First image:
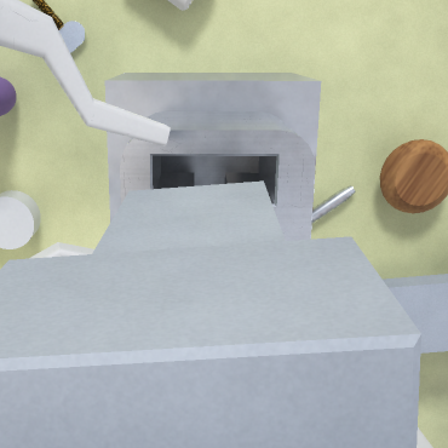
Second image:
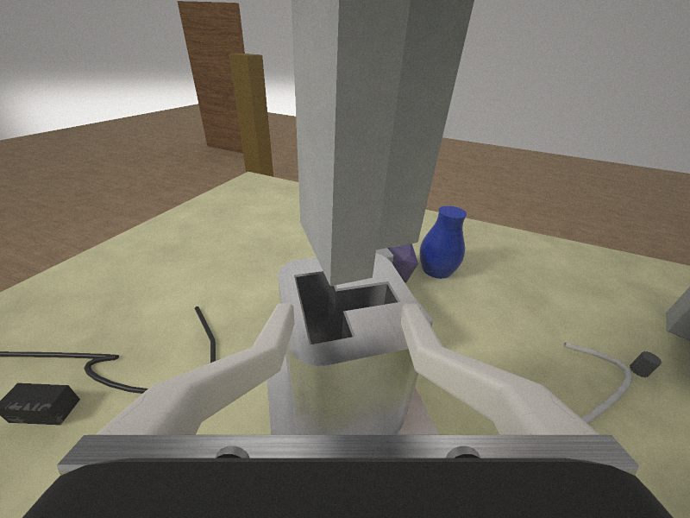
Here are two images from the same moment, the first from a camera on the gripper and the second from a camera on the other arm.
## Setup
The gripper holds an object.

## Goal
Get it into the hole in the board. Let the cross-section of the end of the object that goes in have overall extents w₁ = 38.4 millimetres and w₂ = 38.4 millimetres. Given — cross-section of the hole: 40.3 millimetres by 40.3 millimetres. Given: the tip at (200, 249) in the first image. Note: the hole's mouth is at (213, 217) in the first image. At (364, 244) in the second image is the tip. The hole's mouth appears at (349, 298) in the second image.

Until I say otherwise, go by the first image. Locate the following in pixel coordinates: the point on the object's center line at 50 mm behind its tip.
(197, 310)
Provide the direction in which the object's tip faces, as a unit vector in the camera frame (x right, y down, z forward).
[0.04, -0.35, 0.93]
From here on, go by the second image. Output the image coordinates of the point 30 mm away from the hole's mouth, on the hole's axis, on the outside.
(353, 238)
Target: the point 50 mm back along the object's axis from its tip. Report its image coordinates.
(380, 90)
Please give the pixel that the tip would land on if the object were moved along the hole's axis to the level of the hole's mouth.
(358, 304)
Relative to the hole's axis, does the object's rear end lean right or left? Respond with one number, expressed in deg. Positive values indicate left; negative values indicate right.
-1
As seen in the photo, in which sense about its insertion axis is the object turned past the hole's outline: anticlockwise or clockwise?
anticlockwise
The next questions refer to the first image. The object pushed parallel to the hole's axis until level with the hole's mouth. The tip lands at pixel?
(200, 225)
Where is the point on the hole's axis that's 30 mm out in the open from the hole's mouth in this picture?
(216, 241)
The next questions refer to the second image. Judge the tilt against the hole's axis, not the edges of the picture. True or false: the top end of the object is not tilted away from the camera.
True
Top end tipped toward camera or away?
toward
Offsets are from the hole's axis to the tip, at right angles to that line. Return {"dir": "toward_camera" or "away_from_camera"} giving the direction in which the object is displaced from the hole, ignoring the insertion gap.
{"dir": "toward_camera"}
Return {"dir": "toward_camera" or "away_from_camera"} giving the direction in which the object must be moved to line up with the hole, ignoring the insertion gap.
{"dir": "away_from_camera"}
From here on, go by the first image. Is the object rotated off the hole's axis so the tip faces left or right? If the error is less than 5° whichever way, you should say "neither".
neither
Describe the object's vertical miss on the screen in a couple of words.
Too far down
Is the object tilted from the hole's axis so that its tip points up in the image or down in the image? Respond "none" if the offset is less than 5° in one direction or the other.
none
